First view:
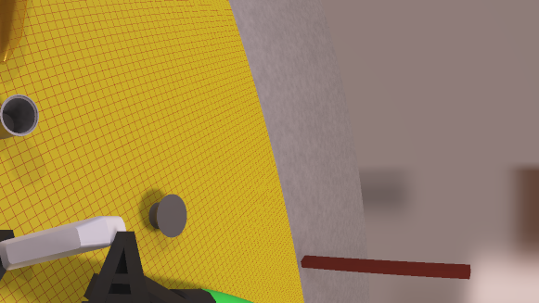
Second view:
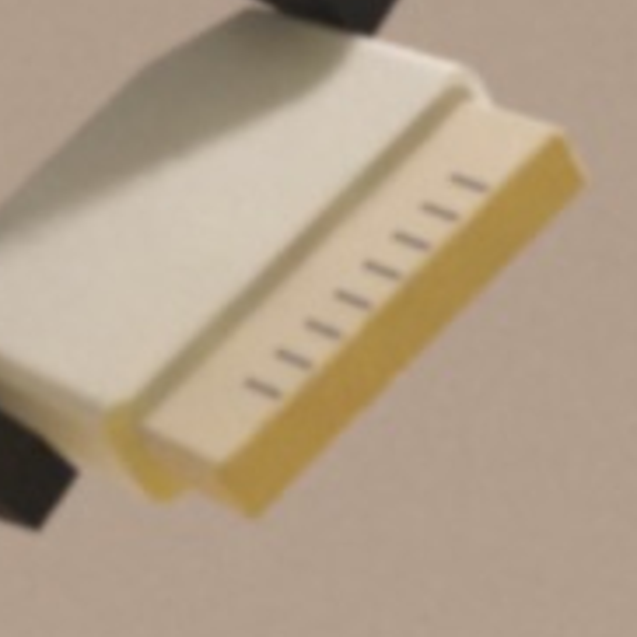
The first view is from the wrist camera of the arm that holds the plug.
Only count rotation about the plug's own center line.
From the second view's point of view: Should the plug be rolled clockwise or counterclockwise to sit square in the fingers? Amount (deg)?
counterclockwise, 14°

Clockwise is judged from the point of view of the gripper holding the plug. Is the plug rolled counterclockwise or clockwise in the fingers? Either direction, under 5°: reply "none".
counterclockwise

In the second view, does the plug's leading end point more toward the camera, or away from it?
toward
